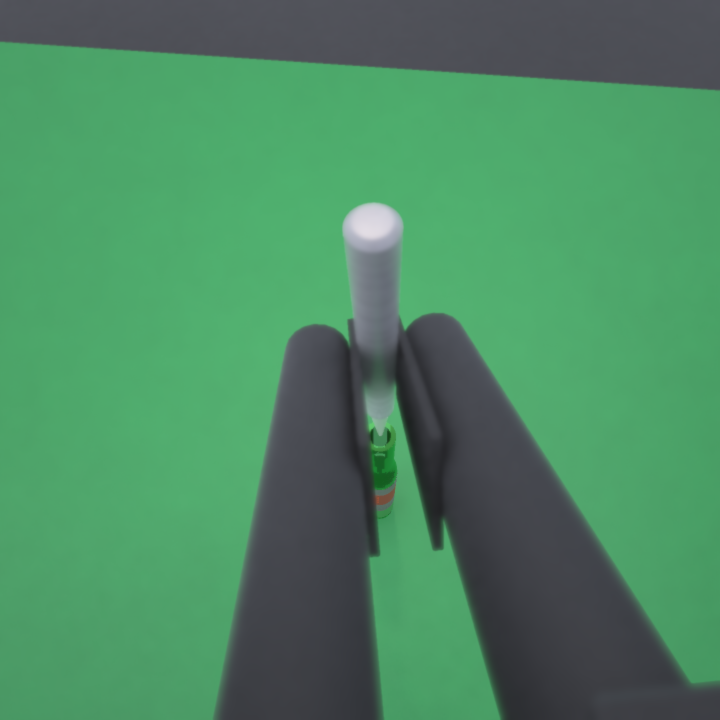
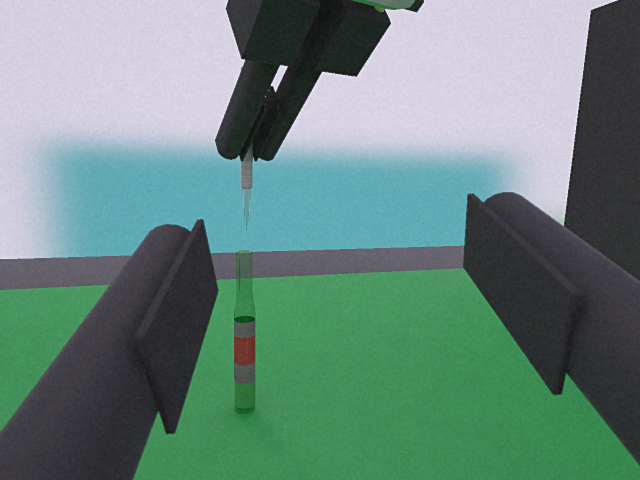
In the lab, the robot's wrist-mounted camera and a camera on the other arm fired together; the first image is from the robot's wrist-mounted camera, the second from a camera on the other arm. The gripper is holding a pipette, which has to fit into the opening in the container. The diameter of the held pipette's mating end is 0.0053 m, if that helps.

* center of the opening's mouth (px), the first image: (380, 435)
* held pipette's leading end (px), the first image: (380, 434)
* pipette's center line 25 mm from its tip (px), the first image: (379, 405)
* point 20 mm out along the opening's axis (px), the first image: (380, 411)
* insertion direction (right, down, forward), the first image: [0.03, 0.45, 0.89]
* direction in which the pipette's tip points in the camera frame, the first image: [0.05, 0.39, 0.92]
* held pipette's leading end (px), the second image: (246, 229)
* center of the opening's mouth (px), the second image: (244, 251)
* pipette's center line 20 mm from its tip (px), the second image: (246, 195)
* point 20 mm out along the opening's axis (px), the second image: (244, 217)
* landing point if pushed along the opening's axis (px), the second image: (246, 252)
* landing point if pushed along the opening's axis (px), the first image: (380, 449)
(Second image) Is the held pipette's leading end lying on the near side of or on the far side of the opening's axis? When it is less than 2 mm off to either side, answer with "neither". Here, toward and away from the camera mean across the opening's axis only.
near side
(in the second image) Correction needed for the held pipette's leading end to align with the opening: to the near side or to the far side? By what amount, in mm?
4 mm to the far side
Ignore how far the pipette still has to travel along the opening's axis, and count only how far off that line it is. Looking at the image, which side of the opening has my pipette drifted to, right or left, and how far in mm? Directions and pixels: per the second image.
Right, 1 mm
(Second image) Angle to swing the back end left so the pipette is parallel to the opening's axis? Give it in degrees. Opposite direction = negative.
0
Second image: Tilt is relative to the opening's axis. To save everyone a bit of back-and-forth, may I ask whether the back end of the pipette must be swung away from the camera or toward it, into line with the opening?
Away
